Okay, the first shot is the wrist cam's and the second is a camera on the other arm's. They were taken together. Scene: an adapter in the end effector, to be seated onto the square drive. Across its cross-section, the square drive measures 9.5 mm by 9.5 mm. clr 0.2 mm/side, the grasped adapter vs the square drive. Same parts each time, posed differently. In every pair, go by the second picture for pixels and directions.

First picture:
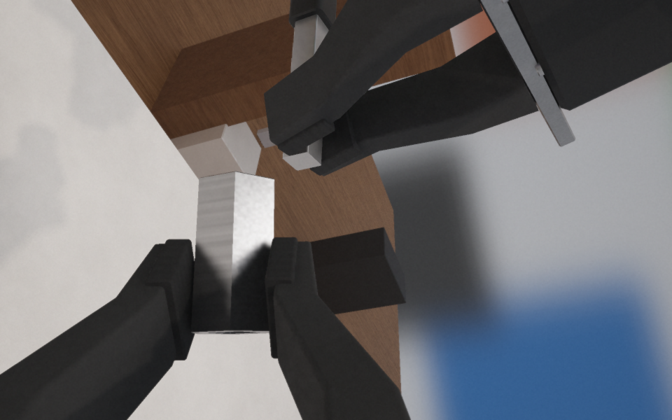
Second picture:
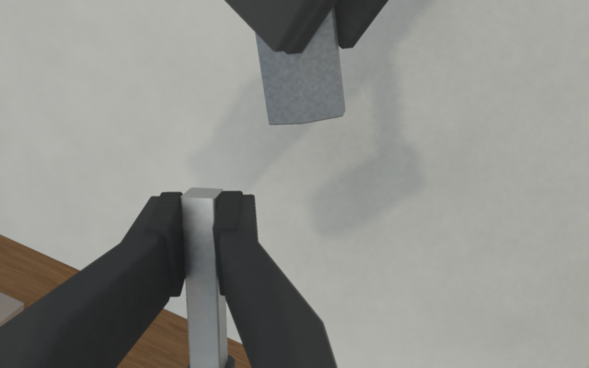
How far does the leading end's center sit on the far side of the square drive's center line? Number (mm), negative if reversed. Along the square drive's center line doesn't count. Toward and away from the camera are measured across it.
-4.2
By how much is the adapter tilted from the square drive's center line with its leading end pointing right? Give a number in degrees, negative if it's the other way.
+9
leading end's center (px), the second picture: (308, 118)
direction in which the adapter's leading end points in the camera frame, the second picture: [0.14, 0.96, 0.24]

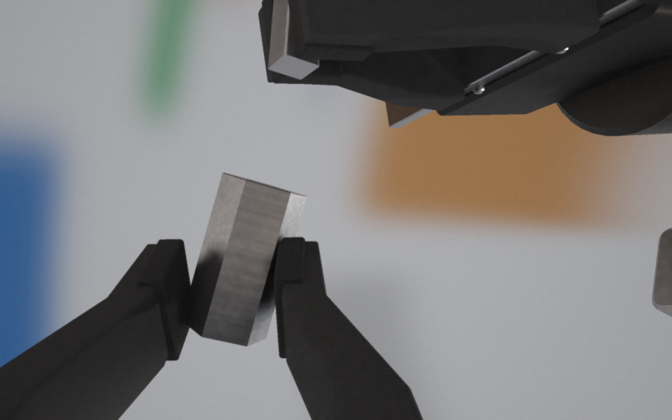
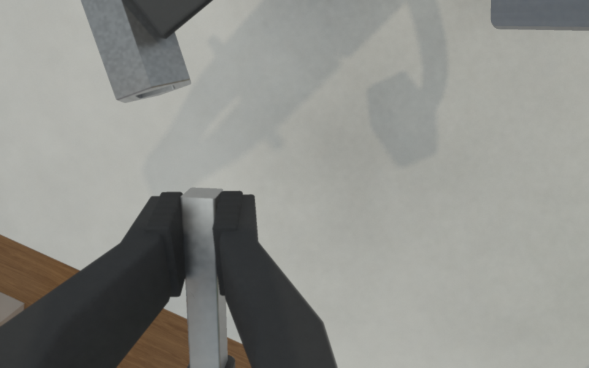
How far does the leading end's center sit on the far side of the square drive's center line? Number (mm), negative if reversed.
+3.7
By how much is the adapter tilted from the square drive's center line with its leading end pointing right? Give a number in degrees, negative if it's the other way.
+15
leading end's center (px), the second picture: (156, 92)
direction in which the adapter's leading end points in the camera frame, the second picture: [0.29, 0.95, 0.16]

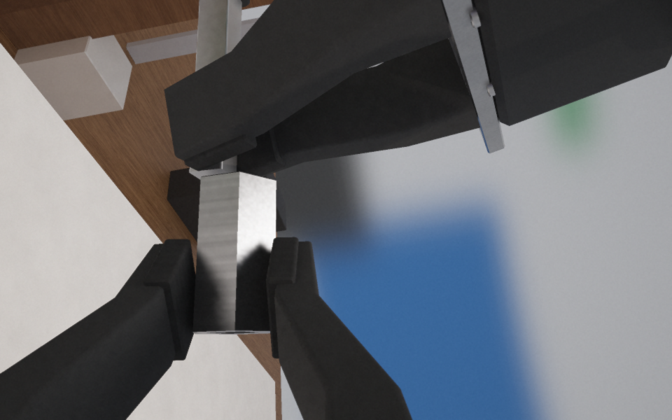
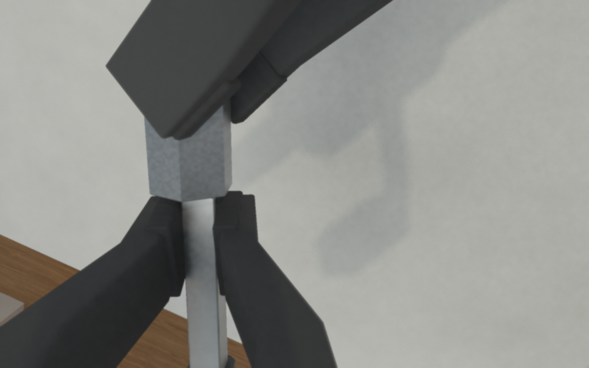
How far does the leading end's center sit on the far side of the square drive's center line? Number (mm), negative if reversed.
-6.7
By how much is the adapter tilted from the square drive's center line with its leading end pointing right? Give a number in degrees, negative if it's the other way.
0
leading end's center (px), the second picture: (192, 189)
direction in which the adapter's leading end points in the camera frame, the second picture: [-0.02, 0.96, 0.27]

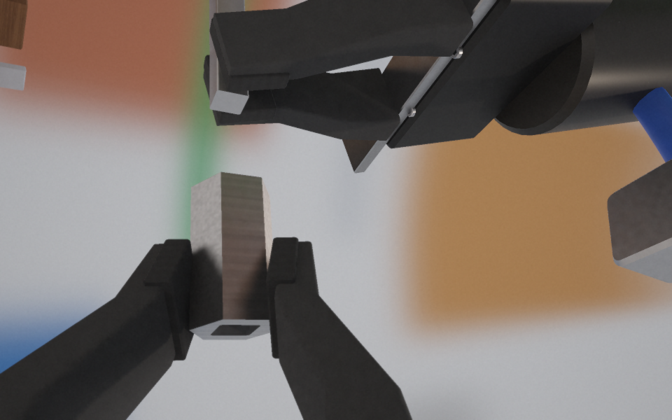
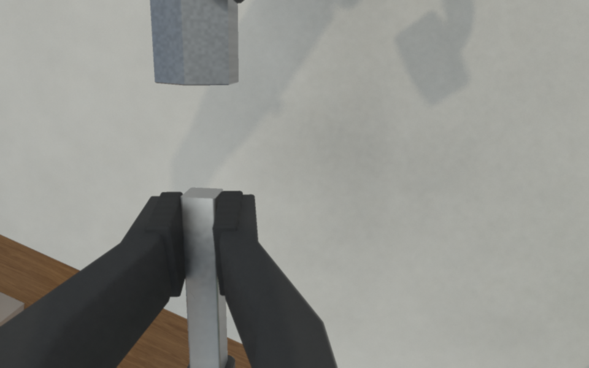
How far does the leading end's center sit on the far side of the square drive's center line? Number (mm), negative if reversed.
-0.2
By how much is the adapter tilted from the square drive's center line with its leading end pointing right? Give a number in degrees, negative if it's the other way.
0
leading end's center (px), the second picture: (198, 82)
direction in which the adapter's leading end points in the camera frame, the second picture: [-0.02, 0.96, 0.27]

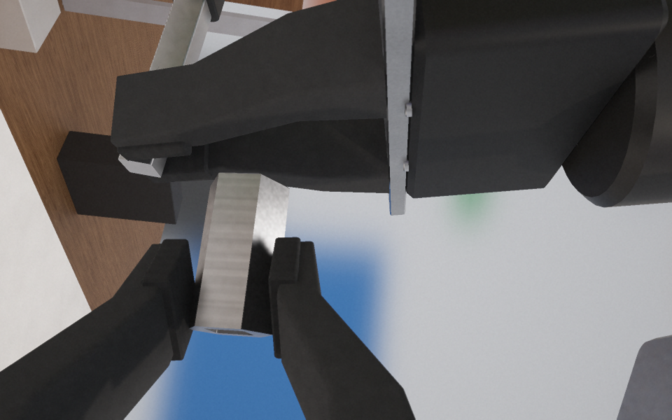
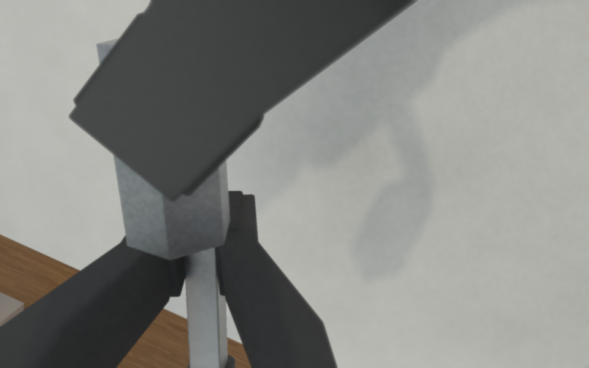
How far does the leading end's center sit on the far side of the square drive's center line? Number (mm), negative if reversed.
-32.5
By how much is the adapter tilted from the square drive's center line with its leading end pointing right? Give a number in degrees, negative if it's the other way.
+2
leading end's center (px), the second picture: (181, 233)
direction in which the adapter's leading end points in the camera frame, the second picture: [0.00, 0.93, 0.37]

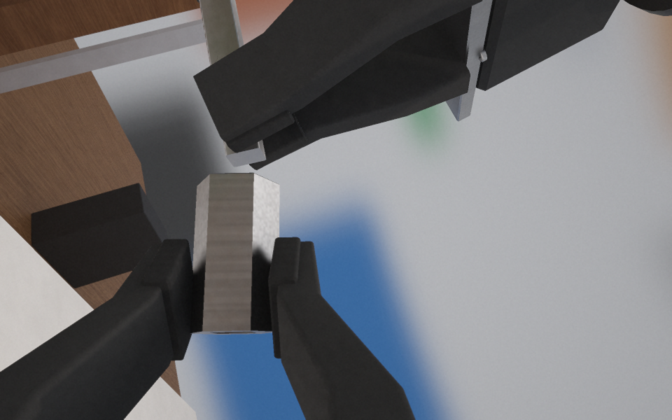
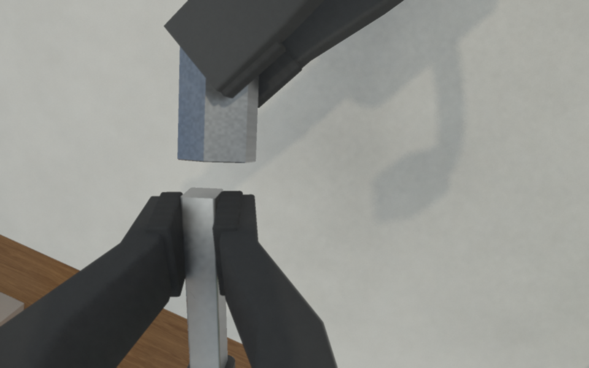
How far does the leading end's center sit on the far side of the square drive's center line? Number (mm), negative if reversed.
+1.6
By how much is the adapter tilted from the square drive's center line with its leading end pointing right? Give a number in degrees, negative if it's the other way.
-3
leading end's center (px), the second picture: (217, 161)
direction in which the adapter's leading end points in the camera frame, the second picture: [-0.04, 1.00, 0.08]
